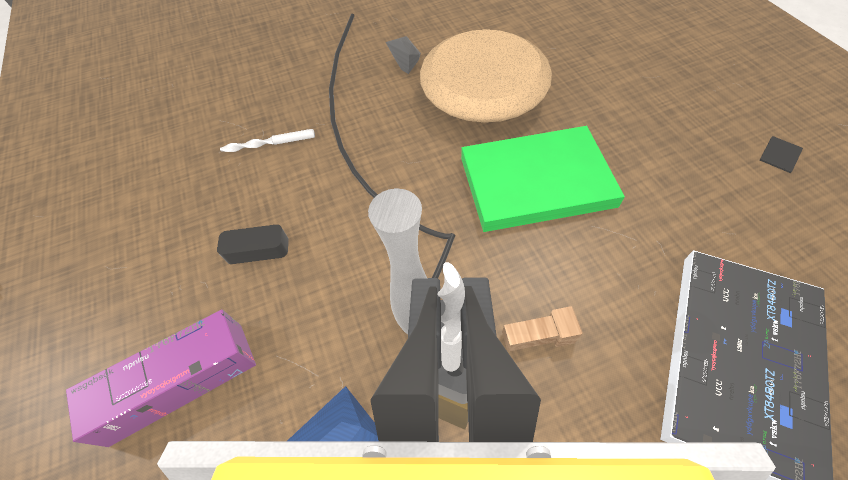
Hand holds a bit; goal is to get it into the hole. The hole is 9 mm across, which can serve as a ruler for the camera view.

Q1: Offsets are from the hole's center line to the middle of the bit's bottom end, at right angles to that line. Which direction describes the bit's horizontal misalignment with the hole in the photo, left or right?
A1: Left
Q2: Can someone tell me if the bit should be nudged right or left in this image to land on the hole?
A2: It should be nudged right.
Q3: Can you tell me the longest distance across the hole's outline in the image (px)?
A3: 20
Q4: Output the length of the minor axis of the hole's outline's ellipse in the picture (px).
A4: 19
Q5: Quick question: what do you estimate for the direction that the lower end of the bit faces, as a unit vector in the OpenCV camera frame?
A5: [0.05, 0.52, 0.85]
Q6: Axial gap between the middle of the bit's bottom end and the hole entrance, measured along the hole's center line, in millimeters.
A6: Hard to tell from nearly end-on: about 0 to 13 mm. A look from the side would settle it.
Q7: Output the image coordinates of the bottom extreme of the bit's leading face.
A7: (451, 370)
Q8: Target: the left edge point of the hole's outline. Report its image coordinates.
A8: (445, 366)
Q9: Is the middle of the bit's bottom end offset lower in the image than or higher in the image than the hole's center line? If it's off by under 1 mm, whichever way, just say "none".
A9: none
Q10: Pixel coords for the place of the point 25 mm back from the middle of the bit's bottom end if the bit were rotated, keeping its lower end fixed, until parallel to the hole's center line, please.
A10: (451, 344)
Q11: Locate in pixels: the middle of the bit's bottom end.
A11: (451, 362)
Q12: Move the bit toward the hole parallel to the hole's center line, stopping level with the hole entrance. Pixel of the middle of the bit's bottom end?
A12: (451, 367)
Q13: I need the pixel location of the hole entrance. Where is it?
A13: (454, 366)
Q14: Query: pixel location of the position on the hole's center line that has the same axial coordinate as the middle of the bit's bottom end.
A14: (455, 361)
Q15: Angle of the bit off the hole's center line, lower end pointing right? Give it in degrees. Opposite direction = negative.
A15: 0
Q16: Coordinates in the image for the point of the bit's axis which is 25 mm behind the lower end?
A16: (451, 344)
